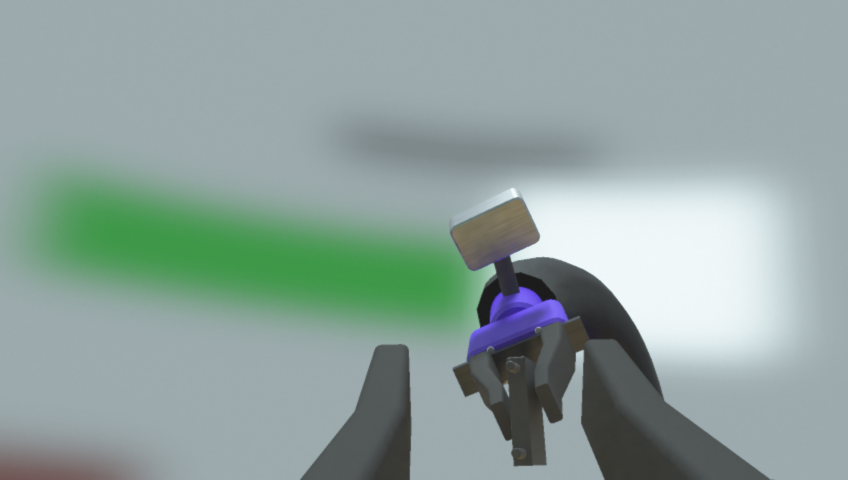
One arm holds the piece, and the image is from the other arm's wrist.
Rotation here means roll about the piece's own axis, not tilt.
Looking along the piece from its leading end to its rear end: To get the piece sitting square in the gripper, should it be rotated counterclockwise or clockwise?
Counterclockwise
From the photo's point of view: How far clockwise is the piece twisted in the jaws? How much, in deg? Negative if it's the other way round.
18
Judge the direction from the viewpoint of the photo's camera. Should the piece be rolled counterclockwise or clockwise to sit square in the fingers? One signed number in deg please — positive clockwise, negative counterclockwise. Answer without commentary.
-18
